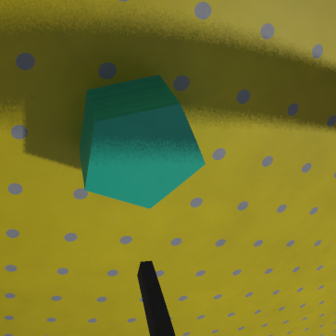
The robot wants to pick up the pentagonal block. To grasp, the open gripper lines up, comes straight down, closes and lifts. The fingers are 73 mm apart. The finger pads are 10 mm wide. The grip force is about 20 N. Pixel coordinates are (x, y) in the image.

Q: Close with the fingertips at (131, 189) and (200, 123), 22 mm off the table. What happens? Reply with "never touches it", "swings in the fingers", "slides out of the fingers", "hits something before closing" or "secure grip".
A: secure grip
